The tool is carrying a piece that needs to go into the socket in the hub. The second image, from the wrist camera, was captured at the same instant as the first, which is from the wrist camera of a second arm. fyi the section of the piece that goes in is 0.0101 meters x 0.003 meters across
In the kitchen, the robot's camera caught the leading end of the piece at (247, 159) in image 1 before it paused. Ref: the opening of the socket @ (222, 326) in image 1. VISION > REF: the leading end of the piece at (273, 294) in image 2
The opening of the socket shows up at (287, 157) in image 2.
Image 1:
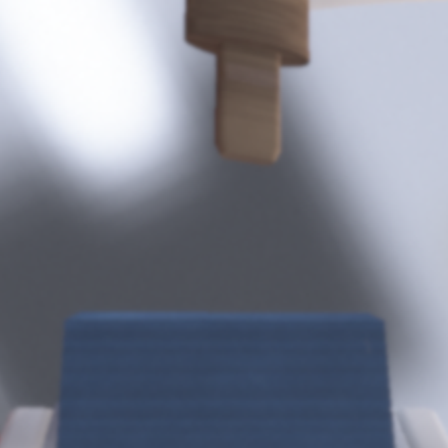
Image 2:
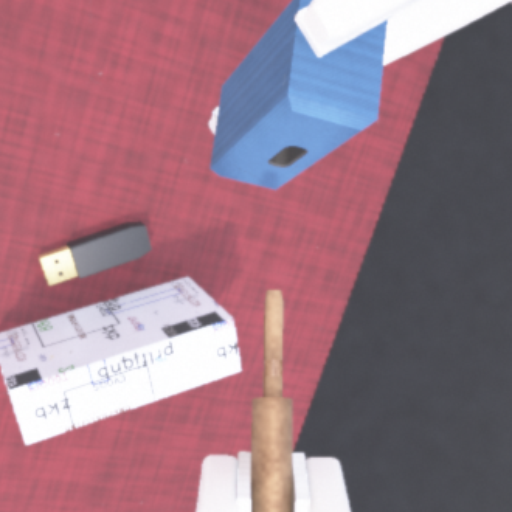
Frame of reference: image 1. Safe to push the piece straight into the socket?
Not yet. Tilt the piece's rear end 6° to the far side, pivoting on its tip. Roll it 20° clockwise, as seen from its rear end. Move the piece 3.8 mm left and 1.0 mm to the near side. Then push it straight in.

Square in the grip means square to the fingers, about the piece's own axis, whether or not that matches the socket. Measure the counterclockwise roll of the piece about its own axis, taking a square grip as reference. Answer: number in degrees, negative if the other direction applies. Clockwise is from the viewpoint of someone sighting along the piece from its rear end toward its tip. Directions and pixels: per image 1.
0

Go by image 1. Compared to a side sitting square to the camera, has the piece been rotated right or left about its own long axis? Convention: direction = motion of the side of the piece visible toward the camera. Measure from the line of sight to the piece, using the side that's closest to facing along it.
right

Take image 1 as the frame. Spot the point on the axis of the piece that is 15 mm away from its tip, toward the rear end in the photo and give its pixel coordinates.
(247, 67)

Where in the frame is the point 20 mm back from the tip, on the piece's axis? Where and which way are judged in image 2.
(272, 413)

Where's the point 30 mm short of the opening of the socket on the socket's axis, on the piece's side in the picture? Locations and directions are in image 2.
(266, 320)

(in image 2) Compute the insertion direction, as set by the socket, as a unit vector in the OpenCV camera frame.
[0.13, -0.97, 0.19]

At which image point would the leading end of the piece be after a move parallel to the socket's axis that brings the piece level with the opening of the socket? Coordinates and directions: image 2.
(291, 149)

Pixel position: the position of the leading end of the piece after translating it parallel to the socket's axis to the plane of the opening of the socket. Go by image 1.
(251, 328)

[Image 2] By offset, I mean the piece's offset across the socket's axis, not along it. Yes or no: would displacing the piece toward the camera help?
No

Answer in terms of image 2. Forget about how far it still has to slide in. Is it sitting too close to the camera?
Yes

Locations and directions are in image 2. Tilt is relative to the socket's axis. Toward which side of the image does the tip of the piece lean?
Left

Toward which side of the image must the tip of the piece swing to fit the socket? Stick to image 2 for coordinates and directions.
Right
